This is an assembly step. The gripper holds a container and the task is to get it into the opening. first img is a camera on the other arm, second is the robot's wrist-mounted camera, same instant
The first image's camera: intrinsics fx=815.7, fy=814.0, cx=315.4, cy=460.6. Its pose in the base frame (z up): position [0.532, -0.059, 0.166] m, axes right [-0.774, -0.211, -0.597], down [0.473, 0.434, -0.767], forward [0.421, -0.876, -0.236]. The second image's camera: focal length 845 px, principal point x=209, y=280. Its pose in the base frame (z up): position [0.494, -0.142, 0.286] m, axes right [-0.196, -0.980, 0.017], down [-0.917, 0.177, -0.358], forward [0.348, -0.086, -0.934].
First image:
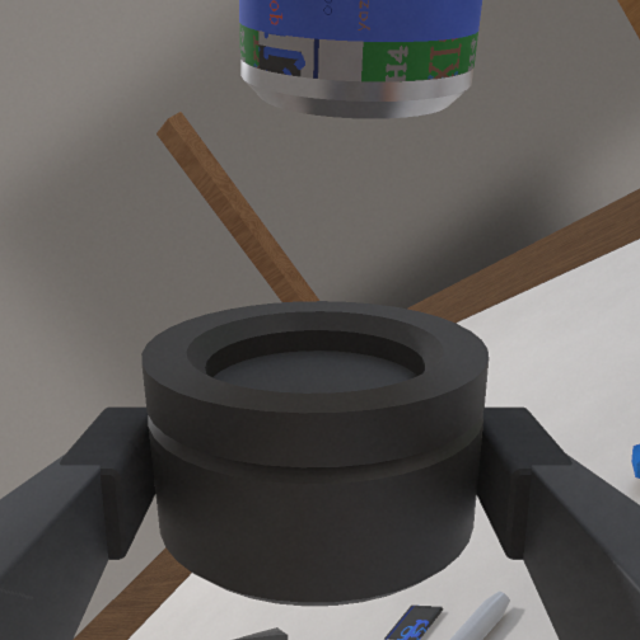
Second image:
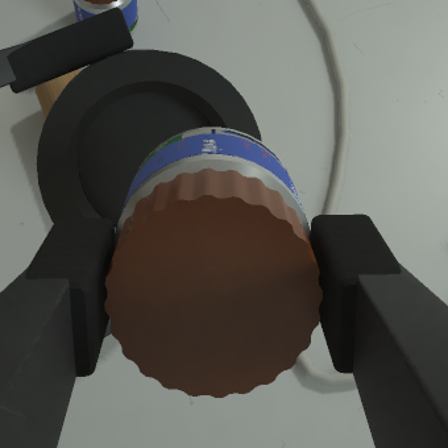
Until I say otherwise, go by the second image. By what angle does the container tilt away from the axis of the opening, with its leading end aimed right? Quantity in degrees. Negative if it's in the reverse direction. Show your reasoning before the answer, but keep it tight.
Leading end at x=212, y=207
30 mm back along its center line: x=213, y=278
If it were straight, that would be at x=247, y=256
The difference has a component of 33.8 px left
At about 8.61 px/mm, that's 33.8 / 8.61 = 3.9 mm
Its rear end leans asin(3.9 / 30) = 7° that way, so its leading end points right
Answer: +7

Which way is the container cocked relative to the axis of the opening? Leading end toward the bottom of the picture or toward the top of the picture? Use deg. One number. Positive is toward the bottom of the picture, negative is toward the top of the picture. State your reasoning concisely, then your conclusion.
Leading end at x=212, y=207
30 mm back along its center line: x=213, y=278
If it were straight, that would be at x=247, y=256
The difference has a component of 21.3 px toward the bottom of the picture
At about 8.42 px/mm, that's 21.3 / 8.42 = 2.5 mm
Its rear end leans asin(2.5 / 30) = 5° that way, so its leading end points toward the top of the picture
Answer: -5
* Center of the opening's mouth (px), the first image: x=315, y=346
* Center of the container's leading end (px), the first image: x=355, y=96
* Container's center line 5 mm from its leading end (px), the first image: x=357, y=46
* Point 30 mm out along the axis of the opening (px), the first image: x=312, y=63
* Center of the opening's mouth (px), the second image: x=152, y=167
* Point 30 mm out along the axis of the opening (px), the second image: x=166, y=197
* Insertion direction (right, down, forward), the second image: [-0.13, -0.27, 0.95]
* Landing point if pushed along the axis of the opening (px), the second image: x=192, y=179
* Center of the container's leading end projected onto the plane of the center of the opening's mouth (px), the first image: x=352, y=331
